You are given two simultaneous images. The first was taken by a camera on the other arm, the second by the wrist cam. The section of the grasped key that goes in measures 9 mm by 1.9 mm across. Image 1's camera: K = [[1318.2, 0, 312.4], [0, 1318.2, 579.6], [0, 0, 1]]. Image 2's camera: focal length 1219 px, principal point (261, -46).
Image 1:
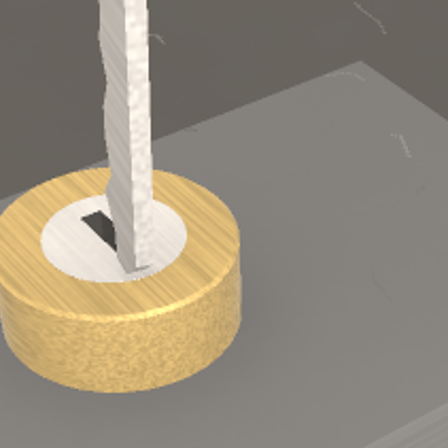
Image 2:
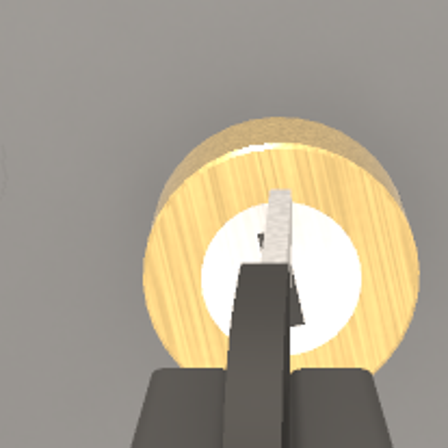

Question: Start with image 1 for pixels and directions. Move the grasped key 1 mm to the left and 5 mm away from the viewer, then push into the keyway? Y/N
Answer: No. Swing the grasped key's rear end 3° to the left, pivoting on its tip. Roll it 13° anticlockwise, as seen from its rear end. Then make that move, and slide it straight in.
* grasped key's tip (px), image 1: (130, 263)
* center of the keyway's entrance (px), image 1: (114, 236)
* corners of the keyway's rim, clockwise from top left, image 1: (79, 218), (100, 210), (149, 255), (128, 264)
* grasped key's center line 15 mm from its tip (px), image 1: (124, 130)
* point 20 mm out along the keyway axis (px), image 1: (93, 54)
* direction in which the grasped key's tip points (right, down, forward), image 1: [-0.07, 0.63, 0.77]
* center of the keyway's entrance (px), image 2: (281, 279)
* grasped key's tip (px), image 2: (281, 226)
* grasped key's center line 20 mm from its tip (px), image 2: (274, 312)
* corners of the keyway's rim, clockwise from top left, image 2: (257, 233), (283, 228), (305, 324), (279, 329)
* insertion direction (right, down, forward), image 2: [0.00, -0.12, 0.99]
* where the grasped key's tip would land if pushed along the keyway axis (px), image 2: (281, 225)
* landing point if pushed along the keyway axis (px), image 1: (130, 265)
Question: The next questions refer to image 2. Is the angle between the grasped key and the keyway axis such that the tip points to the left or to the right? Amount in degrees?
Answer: 2° right
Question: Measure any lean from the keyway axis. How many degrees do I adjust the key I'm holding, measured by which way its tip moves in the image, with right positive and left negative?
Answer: -2°
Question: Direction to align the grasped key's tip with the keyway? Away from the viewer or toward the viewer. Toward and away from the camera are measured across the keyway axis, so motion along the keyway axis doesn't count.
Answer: away
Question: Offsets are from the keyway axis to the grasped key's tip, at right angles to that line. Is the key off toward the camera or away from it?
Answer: toward
